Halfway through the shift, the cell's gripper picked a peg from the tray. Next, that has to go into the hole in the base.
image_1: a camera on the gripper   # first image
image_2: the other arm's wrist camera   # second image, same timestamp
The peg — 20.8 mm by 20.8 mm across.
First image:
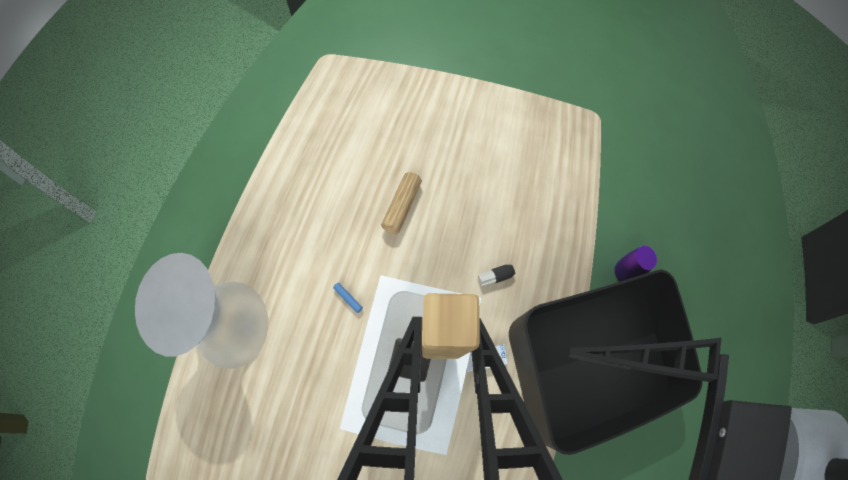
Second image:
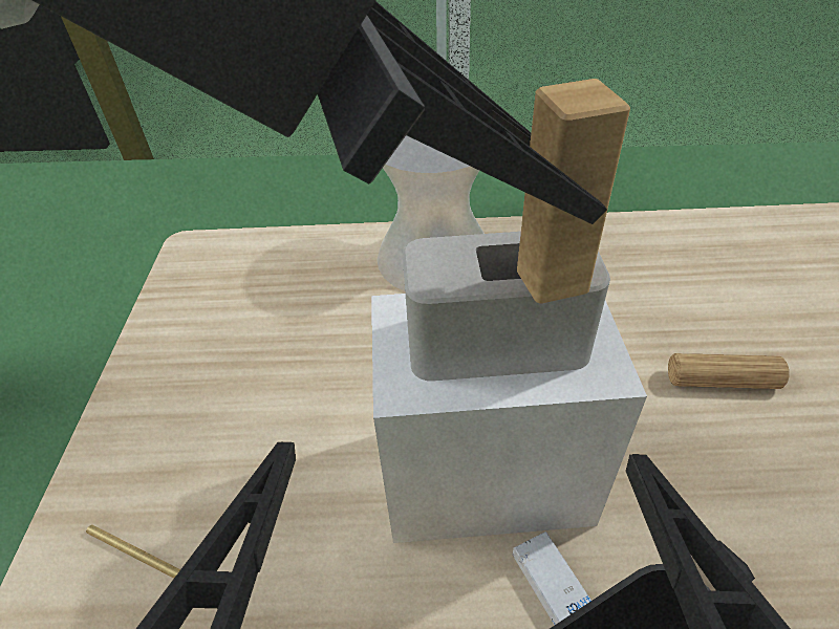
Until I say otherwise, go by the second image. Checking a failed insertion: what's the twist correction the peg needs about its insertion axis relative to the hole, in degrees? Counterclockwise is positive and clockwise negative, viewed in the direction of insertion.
-11°
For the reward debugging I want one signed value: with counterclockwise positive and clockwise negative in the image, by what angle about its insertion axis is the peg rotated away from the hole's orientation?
11°
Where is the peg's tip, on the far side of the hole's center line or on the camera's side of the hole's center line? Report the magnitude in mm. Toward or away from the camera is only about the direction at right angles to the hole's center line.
Camera's side, 9 mm
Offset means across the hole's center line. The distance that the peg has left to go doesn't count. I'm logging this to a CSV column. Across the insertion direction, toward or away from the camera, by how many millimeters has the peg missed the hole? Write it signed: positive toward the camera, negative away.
9
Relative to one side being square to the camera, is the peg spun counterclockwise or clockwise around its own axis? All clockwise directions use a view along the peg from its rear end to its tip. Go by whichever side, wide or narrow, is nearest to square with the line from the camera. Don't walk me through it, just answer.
Counterclockwise
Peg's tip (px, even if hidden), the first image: (441, 339)
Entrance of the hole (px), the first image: (410, 360)
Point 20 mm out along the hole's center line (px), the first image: (409, 358)
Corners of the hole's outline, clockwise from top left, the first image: (396, 336), (434, 345), (425, 383), (387, 374)
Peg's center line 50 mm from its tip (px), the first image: (447, 328)
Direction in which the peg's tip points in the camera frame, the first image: [0.01, 0.37, 0.93]
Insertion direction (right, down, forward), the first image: [0.01, 0.37, 0.93]
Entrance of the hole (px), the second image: (505, 261)
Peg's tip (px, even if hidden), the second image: (551, 282)
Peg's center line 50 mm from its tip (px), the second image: (571, 160)
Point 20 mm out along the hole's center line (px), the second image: (509, 218)
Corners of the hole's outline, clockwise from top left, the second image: (474, 246), (527, 242), (538, 277), (482, 281)
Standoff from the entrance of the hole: 0 mm
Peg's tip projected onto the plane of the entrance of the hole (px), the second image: (551, 282)
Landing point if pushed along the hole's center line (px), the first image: (441, 340)
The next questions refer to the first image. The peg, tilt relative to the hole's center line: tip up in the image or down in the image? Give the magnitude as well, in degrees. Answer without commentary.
0 deg
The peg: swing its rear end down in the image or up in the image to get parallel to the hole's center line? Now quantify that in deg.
0 deg
